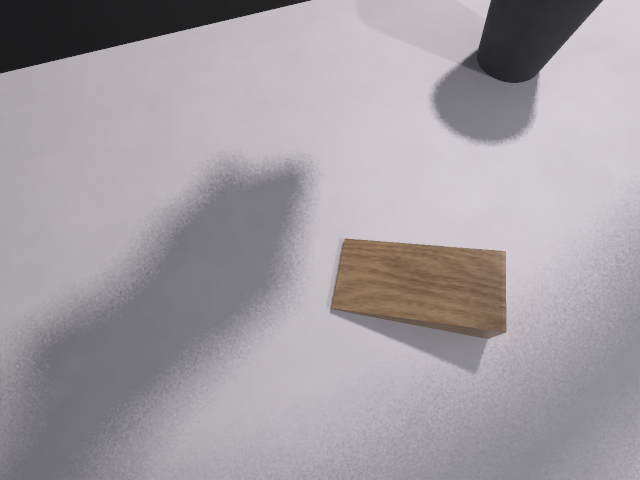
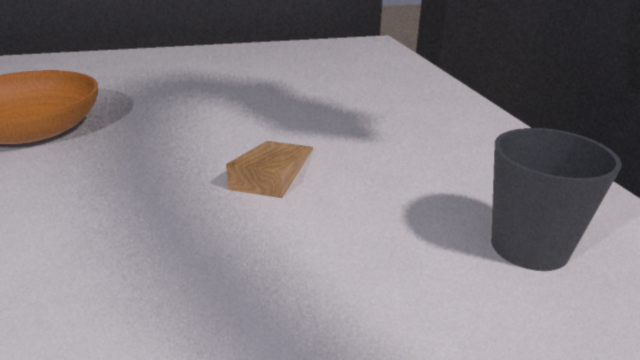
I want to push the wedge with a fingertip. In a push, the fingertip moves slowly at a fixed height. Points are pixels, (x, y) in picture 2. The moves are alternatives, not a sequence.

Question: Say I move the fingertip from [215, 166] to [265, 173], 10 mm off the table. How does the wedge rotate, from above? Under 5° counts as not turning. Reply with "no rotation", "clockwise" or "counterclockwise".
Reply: counterclockwise

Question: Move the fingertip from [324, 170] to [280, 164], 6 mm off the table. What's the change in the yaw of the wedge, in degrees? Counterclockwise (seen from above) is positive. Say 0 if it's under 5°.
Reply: 22

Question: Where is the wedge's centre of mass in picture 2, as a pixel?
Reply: [268, 166]

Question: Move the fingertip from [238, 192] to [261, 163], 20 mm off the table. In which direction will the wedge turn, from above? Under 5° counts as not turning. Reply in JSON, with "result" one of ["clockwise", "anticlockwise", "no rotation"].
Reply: {"result": "no rotation"}

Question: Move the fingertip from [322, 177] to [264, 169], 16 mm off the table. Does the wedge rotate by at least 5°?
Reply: Yes

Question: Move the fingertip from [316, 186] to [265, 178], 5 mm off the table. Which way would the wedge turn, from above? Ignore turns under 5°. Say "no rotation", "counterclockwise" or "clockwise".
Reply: clockwise

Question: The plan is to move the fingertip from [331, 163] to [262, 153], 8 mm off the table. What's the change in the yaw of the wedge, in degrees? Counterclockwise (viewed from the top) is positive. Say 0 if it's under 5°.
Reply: 47

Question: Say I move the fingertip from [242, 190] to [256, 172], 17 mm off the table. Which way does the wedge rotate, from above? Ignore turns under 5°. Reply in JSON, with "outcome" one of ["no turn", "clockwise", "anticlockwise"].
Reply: {"outcome": "no turn"}

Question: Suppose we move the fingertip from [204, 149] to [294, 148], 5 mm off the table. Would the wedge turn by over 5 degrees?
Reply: Yes

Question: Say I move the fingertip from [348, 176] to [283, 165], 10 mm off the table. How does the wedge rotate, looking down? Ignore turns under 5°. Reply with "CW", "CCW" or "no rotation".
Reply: no rotation
